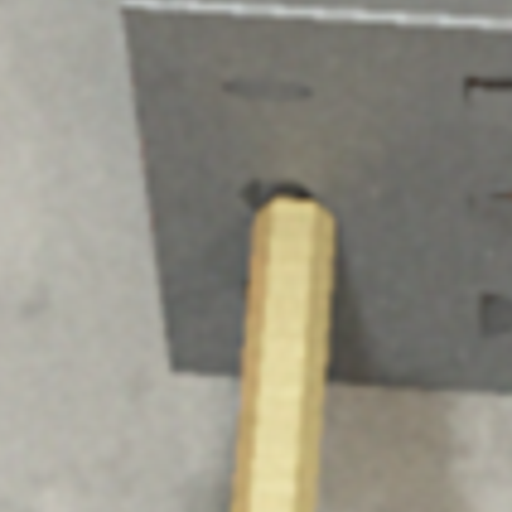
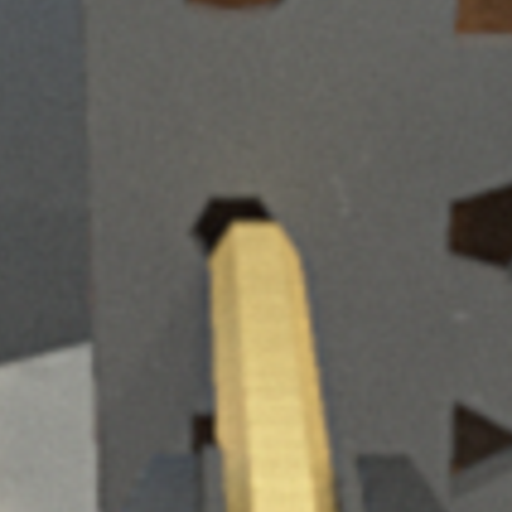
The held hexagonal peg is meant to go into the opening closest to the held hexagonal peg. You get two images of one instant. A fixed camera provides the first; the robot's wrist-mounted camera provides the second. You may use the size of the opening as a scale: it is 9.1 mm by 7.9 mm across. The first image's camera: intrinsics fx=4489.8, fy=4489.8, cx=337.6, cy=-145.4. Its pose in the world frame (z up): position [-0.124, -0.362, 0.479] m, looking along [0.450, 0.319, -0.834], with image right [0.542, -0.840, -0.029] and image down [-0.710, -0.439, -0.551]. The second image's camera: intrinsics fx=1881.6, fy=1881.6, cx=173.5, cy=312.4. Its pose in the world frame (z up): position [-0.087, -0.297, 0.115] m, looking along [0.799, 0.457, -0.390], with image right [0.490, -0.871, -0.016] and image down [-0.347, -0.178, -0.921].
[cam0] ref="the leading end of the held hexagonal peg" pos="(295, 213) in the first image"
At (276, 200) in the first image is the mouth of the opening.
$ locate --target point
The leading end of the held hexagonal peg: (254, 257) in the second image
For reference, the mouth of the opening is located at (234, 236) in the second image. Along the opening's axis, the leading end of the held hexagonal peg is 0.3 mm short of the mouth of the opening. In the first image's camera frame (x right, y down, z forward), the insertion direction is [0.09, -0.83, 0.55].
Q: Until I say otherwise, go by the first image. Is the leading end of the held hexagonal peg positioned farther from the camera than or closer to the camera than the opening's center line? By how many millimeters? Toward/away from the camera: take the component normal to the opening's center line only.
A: 2 mm farther
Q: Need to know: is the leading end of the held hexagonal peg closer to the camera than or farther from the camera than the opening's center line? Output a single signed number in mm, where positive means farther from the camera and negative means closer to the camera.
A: +2
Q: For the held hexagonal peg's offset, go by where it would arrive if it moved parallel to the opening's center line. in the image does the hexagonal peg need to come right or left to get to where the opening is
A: left
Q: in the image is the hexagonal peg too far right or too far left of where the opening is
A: too far right
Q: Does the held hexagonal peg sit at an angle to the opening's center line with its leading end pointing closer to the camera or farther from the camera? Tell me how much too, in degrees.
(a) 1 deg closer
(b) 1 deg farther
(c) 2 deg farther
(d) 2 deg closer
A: d
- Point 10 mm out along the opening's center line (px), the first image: (268, 281)
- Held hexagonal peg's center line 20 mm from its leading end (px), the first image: (283, 380)
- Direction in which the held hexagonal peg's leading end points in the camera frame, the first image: [0.06, -0.86, 0.51]
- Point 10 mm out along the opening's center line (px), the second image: (235, 273)
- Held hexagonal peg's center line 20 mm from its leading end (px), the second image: (263, 347)
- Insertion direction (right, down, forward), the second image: [0.03, -0.39, 0.92]
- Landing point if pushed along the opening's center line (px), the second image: (254, 256)
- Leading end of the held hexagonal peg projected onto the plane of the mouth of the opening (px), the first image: (295, 210)
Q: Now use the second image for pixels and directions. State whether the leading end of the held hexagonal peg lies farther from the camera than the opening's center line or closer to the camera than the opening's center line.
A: Farther
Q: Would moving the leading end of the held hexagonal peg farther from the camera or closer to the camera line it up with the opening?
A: Closer
